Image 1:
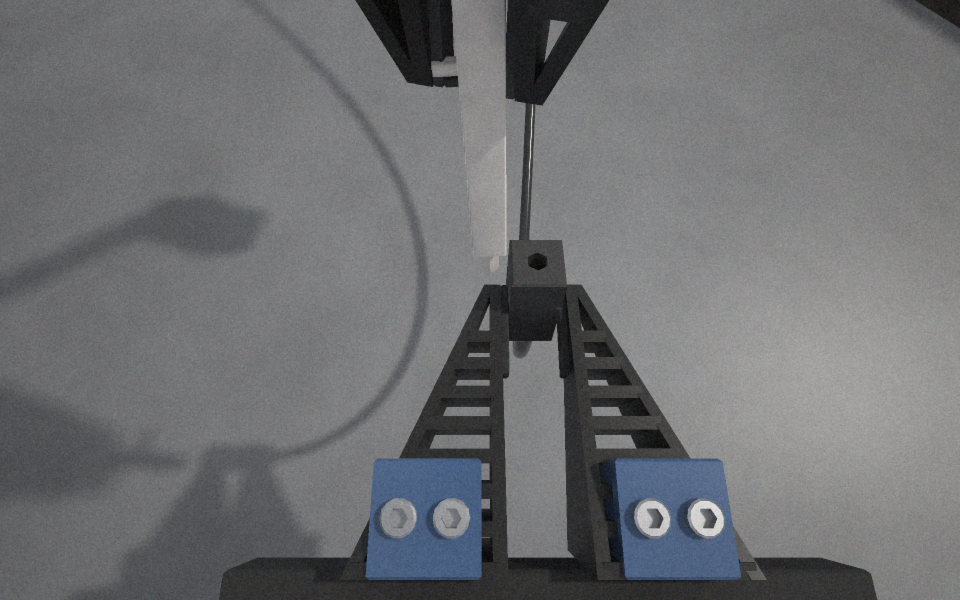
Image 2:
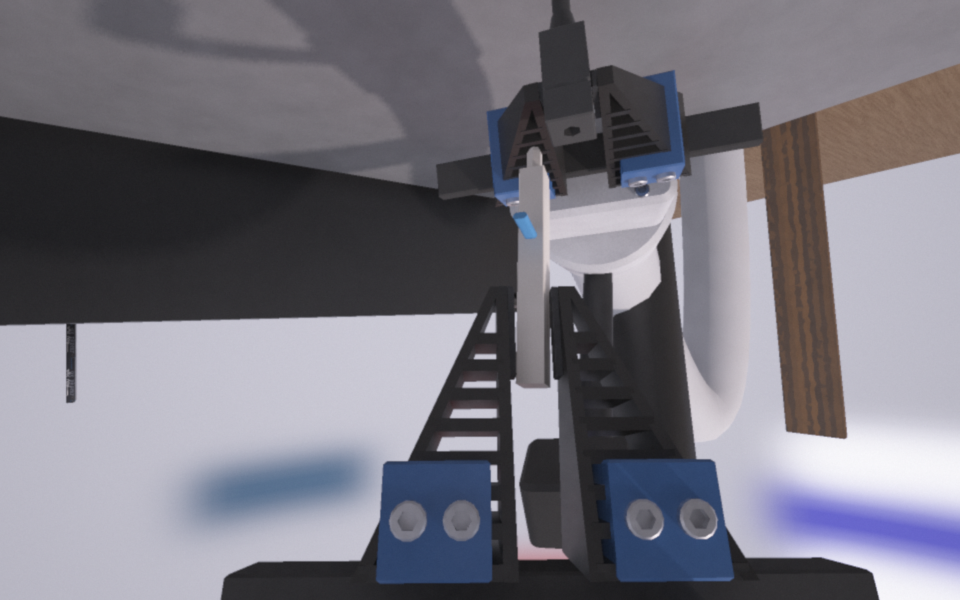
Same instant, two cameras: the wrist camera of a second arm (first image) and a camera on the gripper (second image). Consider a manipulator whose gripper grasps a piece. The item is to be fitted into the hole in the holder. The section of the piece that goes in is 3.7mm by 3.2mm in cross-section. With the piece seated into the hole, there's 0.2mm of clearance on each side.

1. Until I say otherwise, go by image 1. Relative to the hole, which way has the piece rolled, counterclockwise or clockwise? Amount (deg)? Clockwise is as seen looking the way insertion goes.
2° counterclockwise
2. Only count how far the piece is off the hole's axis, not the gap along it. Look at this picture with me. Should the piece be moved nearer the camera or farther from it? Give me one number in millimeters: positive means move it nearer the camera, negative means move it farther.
-4 mm
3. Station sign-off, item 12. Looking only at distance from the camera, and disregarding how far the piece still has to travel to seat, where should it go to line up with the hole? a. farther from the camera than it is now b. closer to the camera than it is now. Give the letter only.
a
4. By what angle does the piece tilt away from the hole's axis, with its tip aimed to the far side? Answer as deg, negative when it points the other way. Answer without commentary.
-6
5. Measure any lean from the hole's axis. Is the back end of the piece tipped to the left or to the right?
left
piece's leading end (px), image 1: [490, 268]
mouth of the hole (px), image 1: [537, 261]
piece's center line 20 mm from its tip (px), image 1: [486, 180]
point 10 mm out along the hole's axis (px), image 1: [543, 227]
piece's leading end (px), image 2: [534, 149]
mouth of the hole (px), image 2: [571, 131]
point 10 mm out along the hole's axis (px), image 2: [575, 172]
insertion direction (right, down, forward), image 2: [-0.03, -0.97, 0.23]
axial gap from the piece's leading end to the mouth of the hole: 1 mm
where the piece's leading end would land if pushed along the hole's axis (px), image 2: [534, 144]
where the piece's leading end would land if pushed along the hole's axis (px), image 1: [490, 272]
